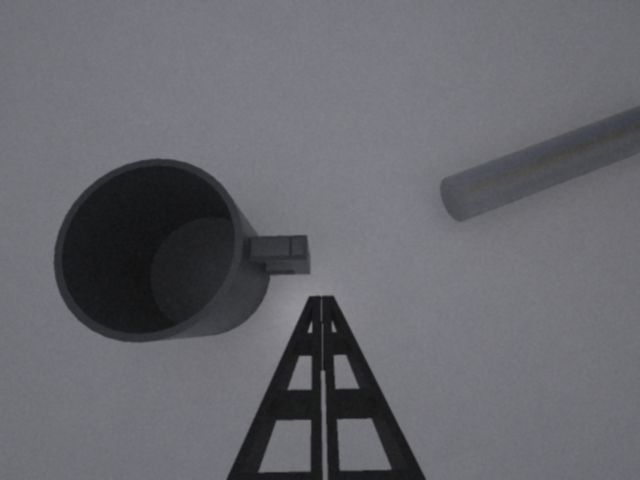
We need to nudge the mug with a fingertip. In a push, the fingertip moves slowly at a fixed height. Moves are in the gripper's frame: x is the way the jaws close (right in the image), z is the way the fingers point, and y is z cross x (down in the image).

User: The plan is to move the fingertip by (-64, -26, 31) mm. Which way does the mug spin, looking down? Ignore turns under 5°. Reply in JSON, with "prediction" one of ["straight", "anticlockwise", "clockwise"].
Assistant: {"prediction": "anticlockwise"}
